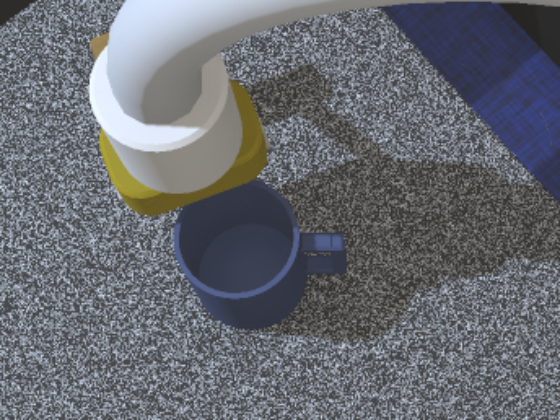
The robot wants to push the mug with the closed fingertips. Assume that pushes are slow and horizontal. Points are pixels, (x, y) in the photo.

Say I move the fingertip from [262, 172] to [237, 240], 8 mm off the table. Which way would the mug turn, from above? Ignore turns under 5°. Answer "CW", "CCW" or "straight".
CCW
